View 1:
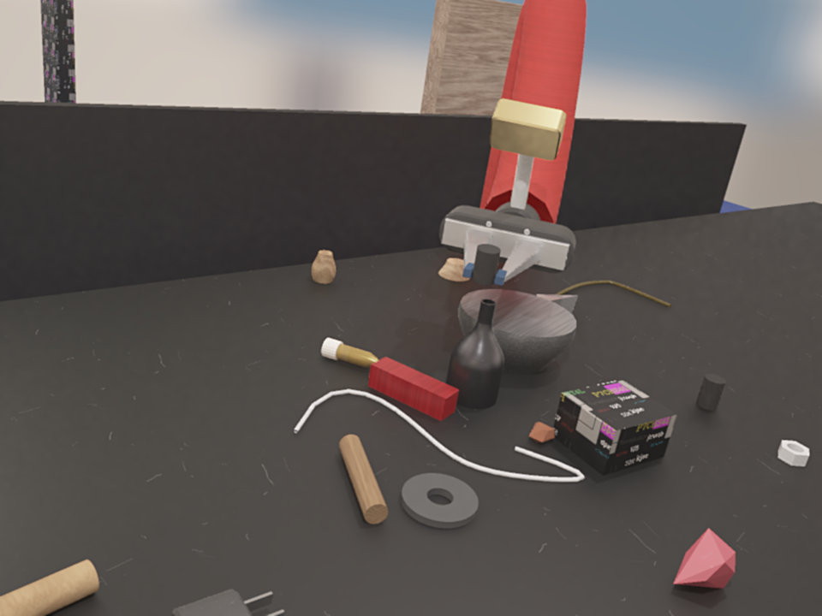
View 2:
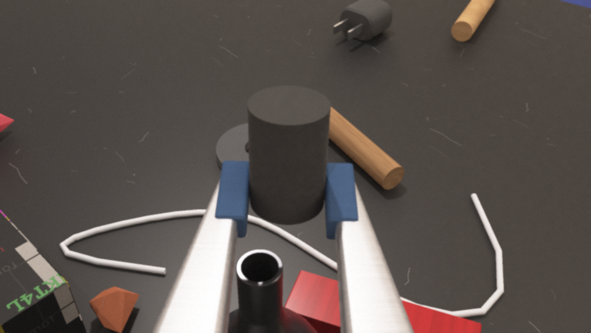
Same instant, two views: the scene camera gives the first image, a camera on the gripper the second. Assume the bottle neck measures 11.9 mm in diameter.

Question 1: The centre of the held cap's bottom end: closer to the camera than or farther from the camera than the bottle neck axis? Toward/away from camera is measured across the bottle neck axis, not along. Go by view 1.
Closer
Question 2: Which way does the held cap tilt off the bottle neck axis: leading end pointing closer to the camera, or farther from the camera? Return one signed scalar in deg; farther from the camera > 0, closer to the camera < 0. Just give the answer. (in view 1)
5.5
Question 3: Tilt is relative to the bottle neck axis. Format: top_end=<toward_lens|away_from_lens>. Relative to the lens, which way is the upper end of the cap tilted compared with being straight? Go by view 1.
top_end=toward_lens
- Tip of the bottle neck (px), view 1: (488, 301)
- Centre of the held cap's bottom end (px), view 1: (483, 280)
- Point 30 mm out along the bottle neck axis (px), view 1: (495, 265)
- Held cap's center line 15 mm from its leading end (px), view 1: (486, 262)
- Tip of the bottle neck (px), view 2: (259, 266)
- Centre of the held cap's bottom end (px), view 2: (287, 201)
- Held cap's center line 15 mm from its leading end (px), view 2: (288, 148)
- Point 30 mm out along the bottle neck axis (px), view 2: (257, 177)
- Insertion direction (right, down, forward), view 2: [-0.03, 0.77, 0.64]
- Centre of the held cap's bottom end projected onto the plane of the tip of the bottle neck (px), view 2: (286, 251)
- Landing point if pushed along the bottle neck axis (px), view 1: (479, 302)
